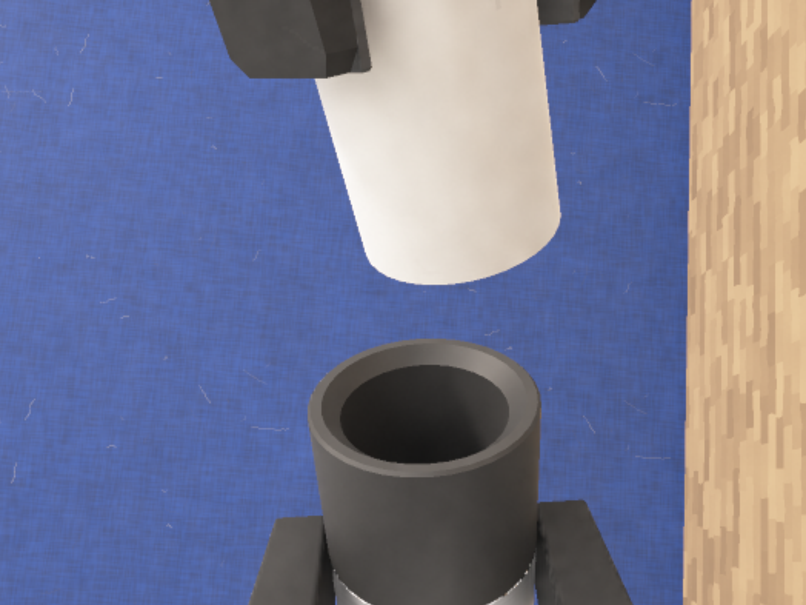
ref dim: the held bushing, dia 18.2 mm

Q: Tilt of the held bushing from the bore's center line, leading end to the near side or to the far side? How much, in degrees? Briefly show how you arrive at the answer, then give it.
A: If it were straight, the held bushing would be seen about 66° from end-on
It's seen about 60° from end-on
Its rear end leans 66 - 60 = 6° to the near side, so its leading end points to the far side
=> far side, 6 degrees

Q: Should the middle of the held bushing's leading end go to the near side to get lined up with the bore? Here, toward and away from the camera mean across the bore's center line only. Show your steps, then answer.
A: Leading end at (461, 227), bore at (423, 397)
Gap along the axis ≈ 25.2 mm
Pushed straight in, it lands at (466, 441)
Its miss has a component of 45.5 px to the near side
Scale that way ≈ 5.32 px/mm
Offset = 45.5 / 5.32 = 8.6 mm
=> no

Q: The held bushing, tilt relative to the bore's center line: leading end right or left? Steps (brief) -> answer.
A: Leading end at (461, 227)
10 mm back along its center line: (440, 125)
If it were straight, that would be at (458, 118)
The difference has a component of 18.3 px left
At about 11.79 px/mm, that's 18.3 / 11.79 = 1.6 mm
Its rear end leans asin(1.6 / 10) = 9° that way, so its leading end points right
=> right

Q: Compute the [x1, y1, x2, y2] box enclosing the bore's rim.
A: [338, 351, 509, 452]

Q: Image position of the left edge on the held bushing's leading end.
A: (365, 244)

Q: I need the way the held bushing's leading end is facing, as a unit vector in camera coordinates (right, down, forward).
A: [0.20, 0.75, 0.63]

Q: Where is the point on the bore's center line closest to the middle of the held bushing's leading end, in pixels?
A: (411, 194)

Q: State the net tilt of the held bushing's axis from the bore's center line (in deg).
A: 11 degrees
